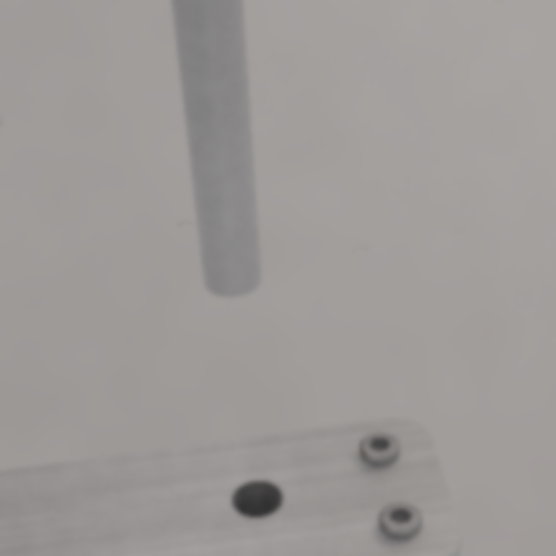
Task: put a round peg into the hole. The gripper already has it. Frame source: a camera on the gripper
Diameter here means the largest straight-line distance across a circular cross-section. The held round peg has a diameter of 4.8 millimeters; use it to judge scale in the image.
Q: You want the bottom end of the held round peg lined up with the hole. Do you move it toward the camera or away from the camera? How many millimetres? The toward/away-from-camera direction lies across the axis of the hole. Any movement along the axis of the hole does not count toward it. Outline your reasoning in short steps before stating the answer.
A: Tip at x=232, y=279, hole at x=257, y=498
Gap along the axis ≈ 22.6 mm
Pushed straight in, it lands at x=250, y=474
Its miss has a component of 25.0 px away from the camera
Scale that way ≈ 7.37 px/mm
Offset = 25.0 / 7.37 = 3.4 mm
Answer: toward, 3.4 mm
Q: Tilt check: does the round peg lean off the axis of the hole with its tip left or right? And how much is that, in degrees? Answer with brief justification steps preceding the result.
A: Tip at x=232, y=279
20 mm back along its center line: x=210, y=29
If it were straight, that would be at x=210, y=29
The difference has a component of 0.4 px left
At about 14.71 px/mm, that's 0.4 / 14.71 = 0.0 mm
Its rear end leans asin(0.0 / 20) = 0° that way
Answer: 0°
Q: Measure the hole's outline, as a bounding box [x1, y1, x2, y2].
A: [231, 480, 283, 518]
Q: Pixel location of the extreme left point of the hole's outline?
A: x=231, y=501
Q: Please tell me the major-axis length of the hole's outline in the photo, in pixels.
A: 53 px
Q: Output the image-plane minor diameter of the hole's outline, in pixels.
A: 38 px
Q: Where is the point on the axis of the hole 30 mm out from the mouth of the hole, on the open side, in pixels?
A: x=233, y=221
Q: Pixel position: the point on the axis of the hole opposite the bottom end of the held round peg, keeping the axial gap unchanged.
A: x=240, y=304
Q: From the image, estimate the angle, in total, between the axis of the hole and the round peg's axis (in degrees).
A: 0°
